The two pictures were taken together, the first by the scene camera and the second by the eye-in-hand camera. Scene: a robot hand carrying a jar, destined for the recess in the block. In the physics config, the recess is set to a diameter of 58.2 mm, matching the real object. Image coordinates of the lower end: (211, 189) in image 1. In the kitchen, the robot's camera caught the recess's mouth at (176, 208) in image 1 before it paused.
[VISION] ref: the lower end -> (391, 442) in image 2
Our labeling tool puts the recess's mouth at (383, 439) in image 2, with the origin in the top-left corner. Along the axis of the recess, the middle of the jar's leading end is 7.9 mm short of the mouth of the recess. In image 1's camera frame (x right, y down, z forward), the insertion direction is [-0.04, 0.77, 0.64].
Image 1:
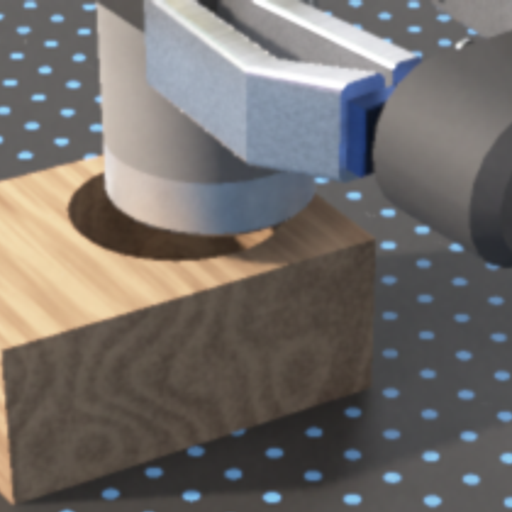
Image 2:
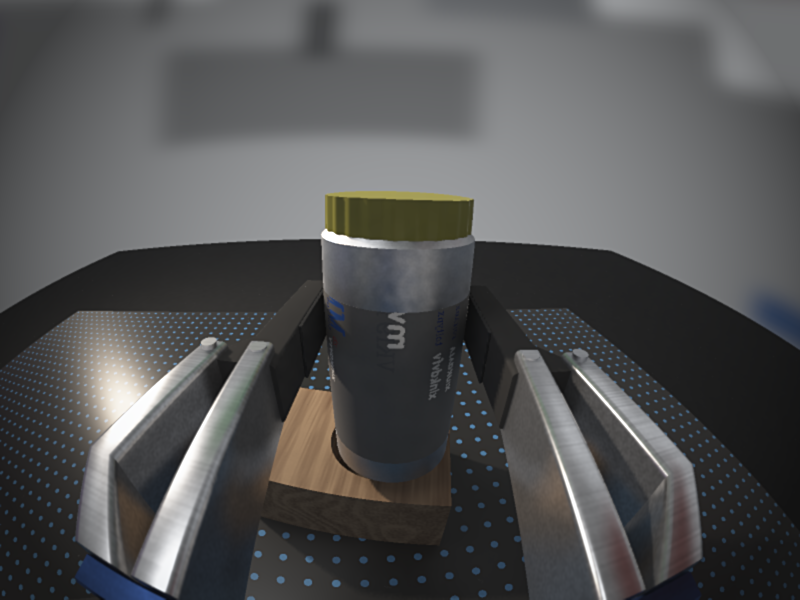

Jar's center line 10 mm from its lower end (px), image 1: (210, 155)
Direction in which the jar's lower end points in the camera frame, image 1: [-0.04, 0.77, 0.64]
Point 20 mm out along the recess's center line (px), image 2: (383, 413)
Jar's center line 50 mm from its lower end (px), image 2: (394, 362)
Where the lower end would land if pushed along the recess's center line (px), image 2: (391, 452)
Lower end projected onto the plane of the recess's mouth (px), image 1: (211, 216)
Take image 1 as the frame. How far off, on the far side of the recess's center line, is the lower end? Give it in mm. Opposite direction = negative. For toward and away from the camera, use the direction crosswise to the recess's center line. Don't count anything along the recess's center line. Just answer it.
-5
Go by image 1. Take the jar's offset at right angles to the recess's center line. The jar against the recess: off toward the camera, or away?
toward the camera
